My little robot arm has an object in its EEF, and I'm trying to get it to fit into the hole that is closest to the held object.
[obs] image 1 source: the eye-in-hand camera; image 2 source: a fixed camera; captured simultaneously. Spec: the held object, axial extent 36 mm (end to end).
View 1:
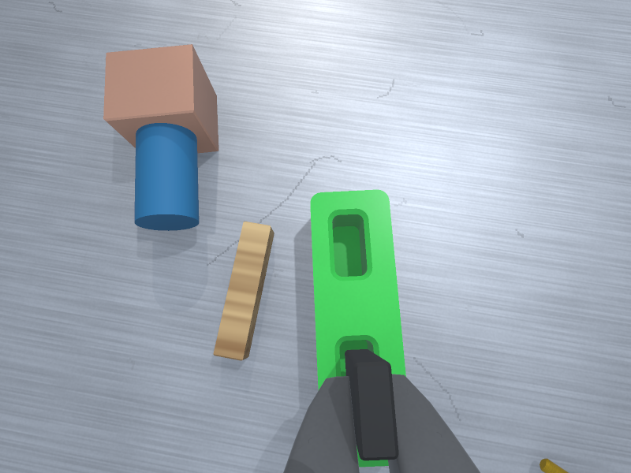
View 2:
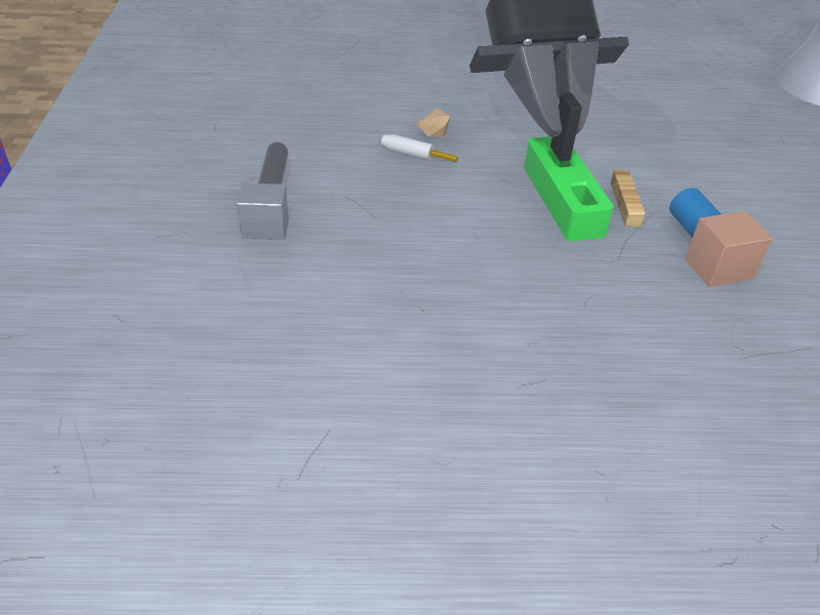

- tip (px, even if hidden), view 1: (359, 380)
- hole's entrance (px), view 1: (358, 376)
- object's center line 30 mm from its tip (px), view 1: (371, 403)
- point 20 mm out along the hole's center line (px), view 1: (366, 389)
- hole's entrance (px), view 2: (560, 156)
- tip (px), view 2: (560, 154)
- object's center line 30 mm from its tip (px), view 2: (569, 109)
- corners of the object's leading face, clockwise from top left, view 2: (550, 147), (559, 146), (569, 160), (560, 161)
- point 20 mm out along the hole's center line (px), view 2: (566, 127)
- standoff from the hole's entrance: 1 mm
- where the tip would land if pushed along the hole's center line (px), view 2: (559, 155)
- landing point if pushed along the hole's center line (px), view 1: (358, 380)

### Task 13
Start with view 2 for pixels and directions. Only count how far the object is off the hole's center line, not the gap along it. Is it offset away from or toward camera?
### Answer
Away

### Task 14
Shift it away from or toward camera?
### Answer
Toward

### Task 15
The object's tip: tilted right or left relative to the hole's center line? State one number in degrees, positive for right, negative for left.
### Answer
-1

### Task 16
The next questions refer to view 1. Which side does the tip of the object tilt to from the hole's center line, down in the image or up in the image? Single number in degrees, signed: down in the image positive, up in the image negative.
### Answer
0

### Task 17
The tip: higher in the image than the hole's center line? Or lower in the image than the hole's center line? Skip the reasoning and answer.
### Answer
lower

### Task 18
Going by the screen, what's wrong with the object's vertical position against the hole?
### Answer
It's low
